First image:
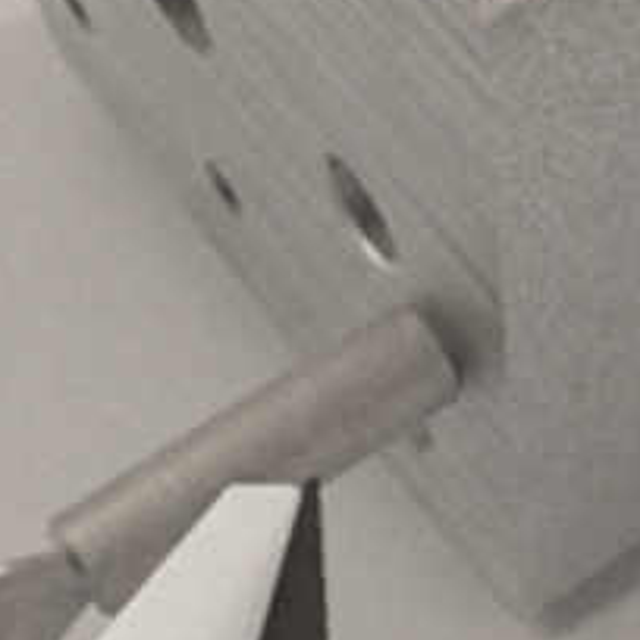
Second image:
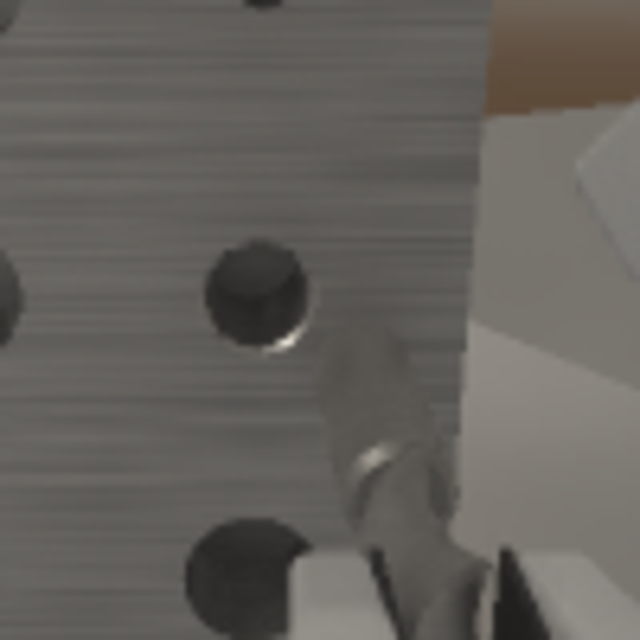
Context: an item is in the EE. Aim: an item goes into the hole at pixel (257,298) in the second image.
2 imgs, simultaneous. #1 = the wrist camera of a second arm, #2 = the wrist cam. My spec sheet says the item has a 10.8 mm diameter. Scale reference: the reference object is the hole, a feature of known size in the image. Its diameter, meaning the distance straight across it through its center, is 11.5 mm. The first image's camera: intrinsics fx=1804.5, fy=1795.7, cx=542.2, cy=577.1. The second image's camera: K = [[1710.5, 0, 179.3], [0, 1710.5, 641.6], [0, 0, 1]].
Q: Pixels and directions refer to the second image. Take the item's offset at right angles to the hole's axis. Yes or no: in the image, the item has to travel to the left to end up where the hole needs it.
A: Yes
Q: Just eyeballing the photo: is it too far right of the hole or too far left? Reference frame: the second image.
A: It's too far right.
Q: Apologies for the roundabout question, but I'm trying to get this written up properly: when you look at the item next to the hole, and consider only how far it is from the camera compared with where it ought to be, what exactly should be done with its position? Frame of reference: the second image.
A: Move it closer to the camera
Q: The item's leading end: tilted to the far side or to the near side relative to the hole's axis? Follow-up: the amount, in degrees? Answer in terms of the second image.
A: 1° to the near side
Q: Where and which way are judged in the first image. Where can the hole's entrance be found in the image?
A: (359, 213)
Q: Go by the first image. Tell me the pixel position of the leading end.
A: (435, 345)
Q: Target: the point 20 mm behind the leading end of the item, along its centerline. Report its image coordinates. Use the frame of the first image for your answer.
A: (254, 460)
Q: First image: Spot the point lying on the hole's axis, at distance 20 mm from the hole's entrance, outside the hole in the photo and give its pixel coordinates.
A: (172, 325)
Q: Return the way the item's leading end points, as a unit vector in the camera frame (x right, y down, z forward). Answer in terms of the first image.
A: [0.80, -0.55, 0.22]
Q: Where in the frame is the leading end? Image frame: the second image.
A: (360, 367)
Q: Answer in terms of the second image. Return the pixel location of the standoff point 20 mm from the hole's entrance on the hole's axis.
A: (266, 352)
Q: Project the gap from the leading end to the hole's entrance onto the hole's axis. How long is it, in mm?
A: 0.2 mm
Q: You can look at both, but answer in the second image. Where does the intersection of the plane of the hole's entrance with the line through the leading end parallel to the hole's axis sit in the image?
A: (360, 366)
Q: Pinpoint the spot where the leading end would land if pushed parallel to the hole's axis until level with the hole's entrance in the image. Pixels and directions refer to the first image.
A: (437, 344)
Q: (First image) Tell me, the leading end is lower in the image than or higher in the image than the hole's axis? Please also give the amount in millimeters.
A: 13.8 mm lower
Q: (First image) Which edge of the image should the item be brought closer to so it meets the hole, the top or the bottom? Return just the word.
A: top
